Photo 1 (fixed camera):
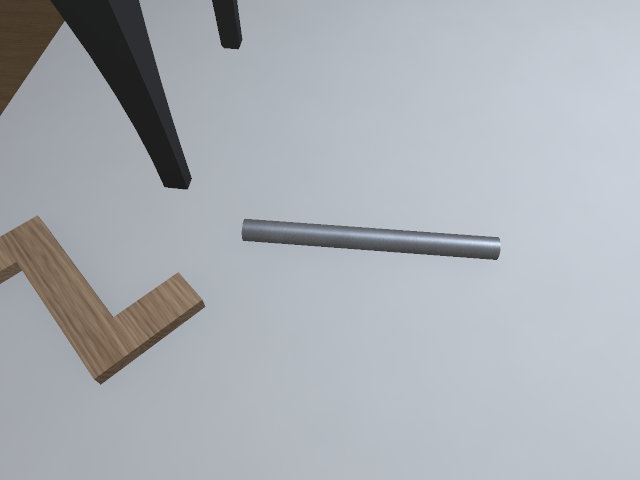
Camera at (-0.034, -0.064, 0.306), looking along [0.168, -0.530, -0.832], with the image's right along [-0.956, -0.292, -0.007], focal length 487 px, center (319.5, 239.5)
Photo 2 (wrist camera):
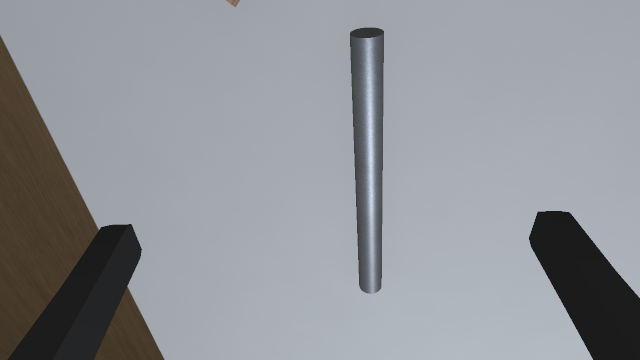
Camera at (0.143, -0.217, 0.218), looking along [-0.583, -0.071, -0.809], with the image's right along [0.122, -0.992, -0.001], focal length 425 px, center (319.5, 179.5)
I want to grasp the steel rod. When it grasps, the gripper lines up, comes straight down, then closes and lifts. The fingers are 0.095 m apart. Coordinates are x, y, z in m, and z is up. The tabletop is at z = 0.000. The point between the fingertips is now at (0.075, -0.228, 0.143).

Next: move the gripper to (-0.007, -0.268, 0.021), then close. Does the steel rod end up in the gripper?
No

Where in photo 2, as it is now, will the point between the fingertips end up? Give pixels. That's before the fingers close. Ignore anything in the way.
(375, 196)

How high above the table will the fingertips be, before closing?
0.021 m

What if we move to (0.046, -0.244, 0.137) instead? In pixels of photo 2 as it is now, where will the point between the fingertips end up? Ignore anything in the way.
(371, 292)
